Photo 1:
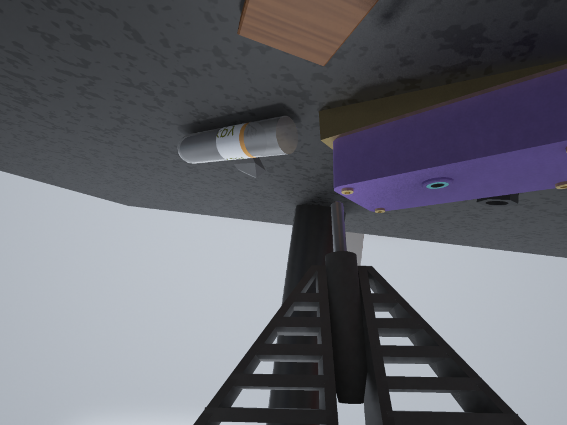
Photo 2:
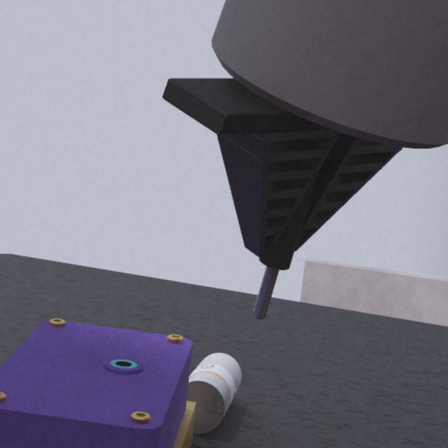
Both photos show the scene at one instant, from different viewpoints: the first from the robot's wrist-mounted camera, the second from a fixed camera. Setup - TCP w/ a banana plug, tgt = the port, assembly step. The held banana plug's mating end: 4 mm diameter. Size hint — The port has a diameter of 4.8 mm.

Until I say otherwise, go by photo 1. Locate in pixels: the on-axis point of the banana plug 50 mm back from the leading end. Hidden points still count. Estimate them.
(349, 376)

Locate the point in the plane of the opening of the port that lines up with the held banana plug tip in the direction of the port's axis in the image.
(336, 169)

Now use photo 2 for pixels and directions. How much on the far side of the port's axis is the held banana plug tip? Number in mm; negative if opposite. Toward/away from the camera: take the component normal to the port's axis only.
21.2

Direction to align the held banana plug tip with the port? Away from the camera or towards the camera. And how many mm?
Towards, 21.2 mm

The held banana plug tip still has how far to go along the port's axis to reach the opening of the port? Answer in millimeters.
12.0 mm

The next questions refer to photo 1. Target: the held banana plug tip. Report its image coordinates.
(336, 203)

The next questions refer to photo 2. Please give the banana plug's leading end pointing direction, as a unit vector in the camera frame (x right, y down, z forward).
[-0.24, 0.93, 0.28]

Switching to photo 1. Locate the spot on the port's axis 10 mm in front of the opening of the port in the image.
(440, 210)

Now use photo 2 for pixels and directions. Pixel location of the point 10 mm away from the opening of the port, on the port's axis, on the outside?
(126, 330)

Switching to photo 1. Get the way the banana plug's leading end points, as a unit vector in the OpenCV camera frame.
[0.01, -0.90, 0.44]

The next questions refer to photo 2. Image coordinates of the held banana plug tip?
(258, 317)

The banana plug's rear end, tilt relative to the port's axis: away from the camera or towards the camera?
Towards

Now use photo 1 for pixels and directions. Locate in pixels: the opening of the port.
(437, 185)

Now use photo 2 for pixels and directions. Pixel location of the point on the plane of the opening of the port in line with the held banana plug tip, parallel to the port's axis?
(253, 355)

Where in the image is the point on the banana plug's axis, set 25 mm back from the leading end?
(280, 241)

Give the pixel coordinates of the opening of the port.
(123, 364)

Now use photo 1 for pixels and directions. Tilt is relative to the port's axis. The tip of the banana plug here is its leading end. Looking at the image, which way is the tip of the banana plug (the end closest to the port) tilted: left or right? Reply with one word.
left

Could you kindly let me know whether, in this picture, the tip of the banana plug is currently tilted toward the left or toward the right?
The tip is tilted toward the left.
